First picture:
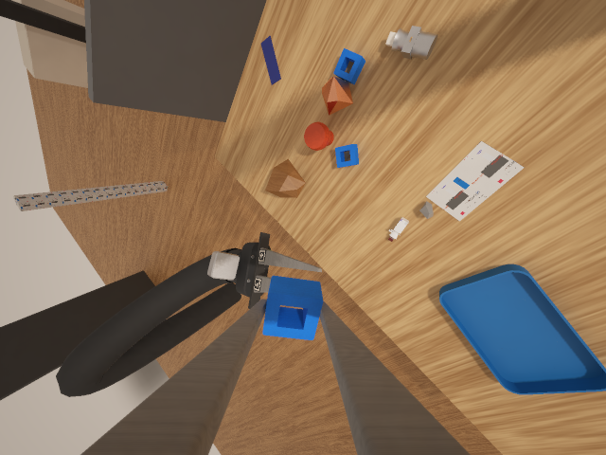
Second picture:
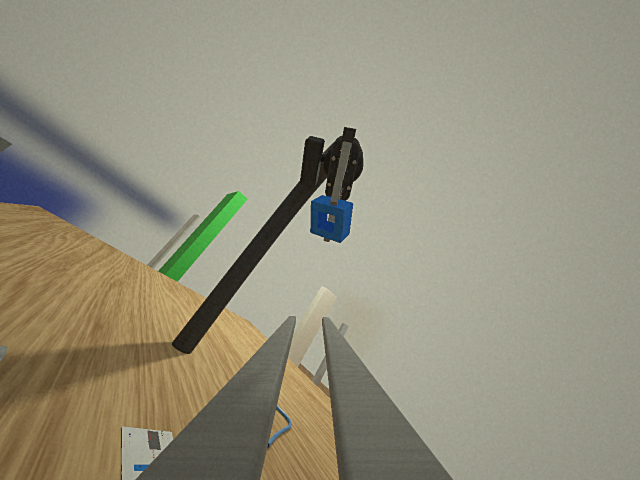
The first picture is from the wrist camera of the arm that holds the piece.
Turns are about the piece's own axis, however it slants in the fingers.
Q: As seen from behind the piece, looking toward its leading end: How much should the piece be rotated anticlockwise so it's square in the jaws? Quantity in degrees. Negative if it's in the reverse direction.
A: 7
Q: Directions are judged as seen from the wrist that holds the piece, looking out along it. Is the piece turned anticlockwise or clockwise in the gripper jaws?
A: clockwise
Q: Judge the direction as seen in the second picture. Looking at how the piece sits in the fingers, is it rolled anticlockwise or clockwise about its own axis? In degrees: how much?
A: 7° anticlockwise
